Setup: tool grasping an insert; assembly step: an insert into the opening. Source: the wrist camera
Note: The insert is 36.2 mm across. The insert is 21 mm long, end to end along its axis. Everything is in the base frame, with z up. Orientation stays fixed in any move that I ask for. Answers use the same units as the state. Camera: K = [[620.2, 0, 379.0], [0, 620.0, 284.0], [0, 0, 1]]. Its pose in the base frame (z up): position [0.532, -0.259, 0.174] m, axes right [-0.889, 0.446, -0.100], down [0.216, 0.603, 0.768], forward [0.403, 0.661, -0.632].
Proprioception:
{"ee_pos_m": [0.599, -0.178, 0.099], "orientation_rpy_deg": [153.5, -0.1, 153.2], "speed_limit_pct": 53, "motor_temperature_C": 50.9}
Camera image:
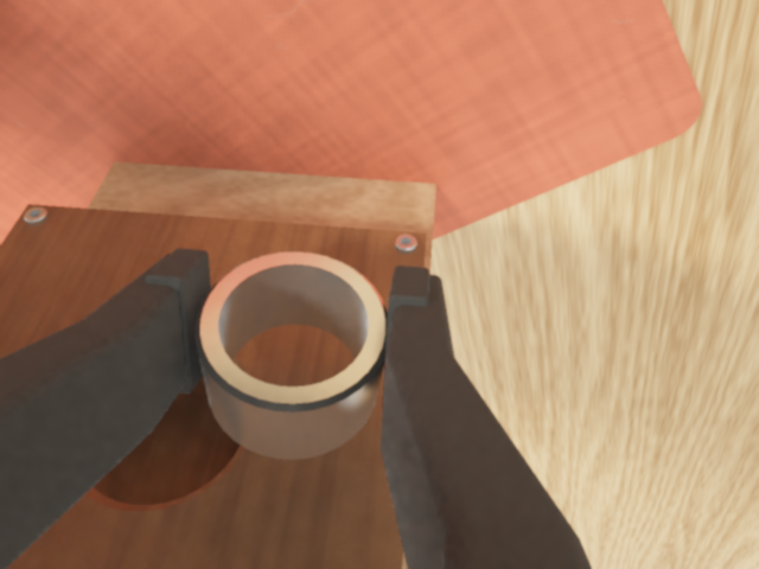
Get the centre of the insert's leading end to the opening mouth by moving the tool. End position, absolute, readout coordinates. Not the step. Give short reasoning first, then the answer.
Now at [0.599, -0.178, 0.099]
Move by [0.032, -0.004, 0.006]
x: 0.599 + 0.032 = 0.631
y: -0.178 - 0.004 = -0.182
z: 0.099 + 0.006 = 0.105
=> [0.631, -0.182, 0.105]

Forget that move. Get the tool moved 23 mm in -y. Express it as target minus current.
[0.000, -0.023, 0.000]
